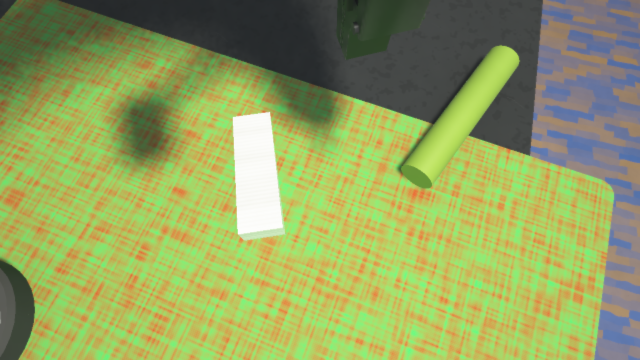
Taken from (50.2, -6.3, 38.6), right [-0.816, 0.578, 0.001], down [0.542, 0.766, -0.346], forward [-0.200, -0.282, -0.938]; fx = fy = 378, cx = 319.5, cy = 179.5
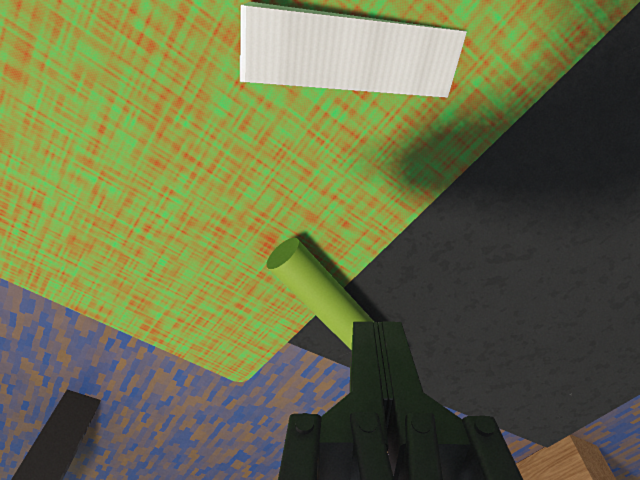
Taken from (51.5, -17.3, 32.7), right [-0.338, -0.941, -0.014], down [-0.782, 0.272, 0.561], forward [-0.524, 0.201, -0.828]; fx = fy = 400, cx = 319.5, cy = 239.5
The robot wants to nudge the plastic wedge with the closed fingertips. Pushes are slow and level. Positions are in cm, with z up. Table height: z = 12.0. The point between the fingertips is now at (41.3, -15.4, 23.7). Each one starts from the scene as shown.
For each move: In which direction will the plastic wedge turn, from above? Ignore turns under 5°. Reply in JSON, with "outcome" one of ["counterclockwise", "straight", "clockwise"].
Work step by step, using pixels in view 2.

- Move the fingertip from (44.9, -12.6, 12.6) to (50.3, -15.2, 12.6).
Center of mass: (327, 50)
Path: (283, 146) to (292, 18)
Looking along the push, its line passes 1.7 cm left of the center of mass.
Pushing on the left turns it clockwise.
Answer: {"outcome": "clockwise"}

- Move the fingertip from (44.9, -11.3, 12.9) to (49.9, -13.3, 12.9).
Center of mass: (327, 50)
Path: (260, 156) to (255, 45)
Looking along the push, its line passes 3.3 cm left of the center of mass.
Pushing on the left turns it clockwise.
Answer: {"outcome": "clockwise"}
